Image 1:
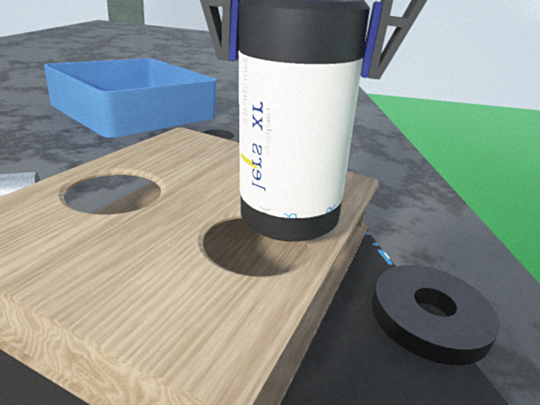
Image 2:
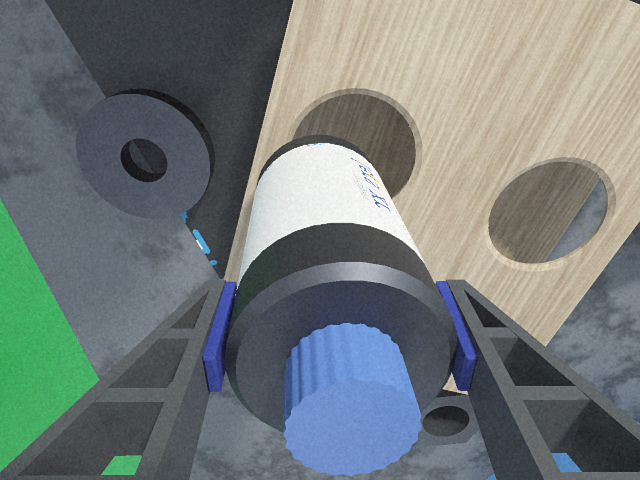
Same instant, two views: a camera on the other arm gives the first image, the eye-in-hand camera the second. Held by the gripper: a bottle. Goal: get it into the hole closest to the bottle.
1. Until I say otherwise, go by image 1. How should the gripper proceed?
Swing the bottle's rear end 3 degrees right and 2 degrees away from the camera, pivoting on its leading end. Move the bottle 12.3 mm left and 7.7 mm toward the camera. Then push it straight in.
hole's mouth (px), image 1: (256, 239)
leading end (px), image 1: (289, 215)
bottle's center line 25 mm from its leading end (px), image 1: (293, 159)
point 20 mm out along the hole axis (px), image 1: (260, 195)
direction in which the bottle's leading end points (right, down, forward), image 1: [-0.03, 0.86, 0.51]
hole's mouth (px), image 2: (353, 159)
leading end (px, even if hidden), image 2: (318, 193)
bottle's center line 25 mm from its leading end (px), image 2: (323, 227)
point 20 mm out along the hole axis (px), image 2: (357, 183)
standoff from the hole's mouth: 8.4 mm
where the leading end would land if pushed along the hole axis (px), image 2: (318, 183)
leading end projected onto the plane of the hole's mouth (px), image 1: (287, 232)
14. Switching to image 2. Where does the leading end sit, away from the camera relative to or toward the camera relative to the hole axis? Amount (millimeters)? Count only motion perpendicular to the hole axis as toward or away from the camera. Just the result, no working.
away, 7.5 mm
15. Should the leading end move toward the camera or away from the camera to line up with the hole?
toward
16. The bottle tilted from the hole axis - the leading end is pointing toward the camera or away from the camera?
away
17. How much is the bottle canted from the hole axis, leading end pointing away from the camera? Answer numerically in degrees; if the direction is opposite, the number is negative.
2
